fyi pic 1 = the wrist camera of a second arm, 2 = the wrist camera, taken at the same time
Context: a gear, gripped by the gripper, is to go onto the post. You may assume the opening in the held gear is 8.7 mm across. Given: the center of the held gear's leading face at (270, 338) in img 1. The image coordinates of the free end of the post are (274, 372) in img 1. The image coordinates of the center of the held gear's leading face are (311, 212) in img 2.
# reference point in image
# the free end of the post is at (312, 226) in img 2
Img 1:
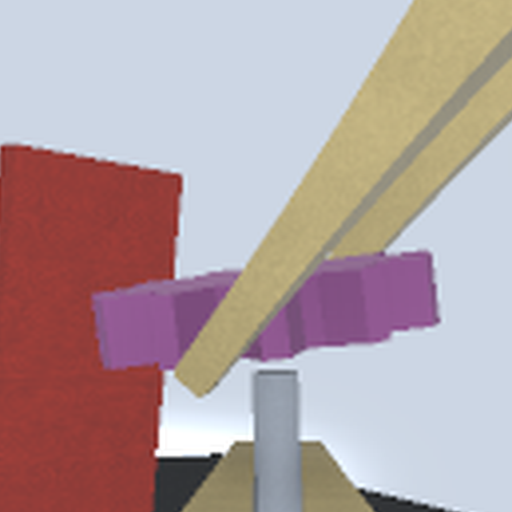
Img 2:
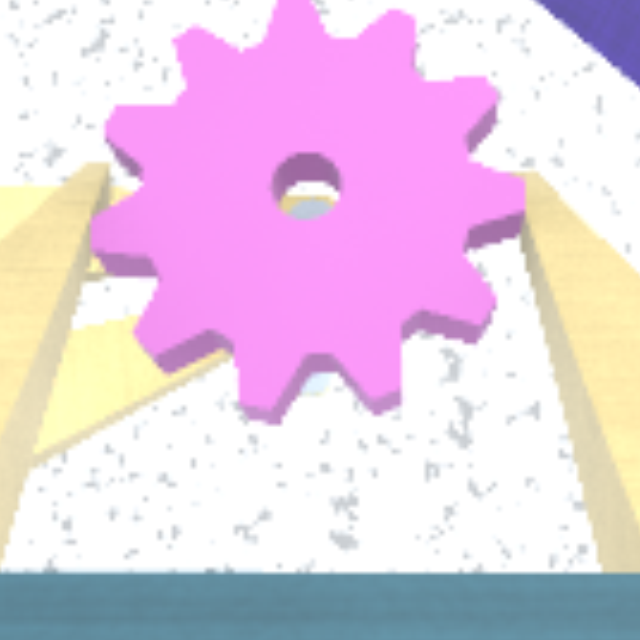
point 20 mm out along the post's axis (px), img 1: (270, 244)
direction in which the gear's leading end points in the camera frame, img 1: [0.13, 0.99, 0.09]
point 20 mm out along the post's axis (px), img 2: (313, 187)
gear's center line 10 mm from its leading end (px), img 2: (306, 186)
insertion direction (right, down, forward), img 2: [-0.04, 0.40, 0.92]
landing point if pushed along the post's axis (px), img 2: (311, 222)
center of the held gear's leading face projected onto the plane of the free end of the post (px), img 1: (271, 372)

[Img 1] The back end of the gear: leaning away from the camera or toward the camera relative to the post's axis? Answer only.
toward

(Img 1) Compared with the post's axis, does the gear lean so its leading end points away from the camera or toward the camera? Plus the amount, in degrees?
2.7 degrees away

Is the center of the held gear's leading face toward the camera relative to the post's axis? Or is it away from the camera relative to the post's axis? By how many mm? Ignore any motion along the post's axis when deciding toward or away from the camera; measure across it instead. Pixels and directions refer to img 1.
0.1 mm toward

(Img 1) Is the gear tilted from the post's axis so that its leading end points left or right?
right

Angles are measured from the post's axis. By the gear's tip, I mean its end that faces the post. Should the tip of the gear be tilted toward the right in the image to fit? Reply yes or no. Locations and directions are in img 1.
no

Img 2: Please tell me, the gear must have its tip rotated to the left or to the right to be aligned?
To the left.

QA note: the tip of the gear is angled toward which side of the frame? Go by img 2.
Right

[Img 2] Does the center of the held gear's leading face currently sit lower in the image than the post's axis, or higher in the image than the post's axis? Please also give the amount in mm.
0.5 mm higher
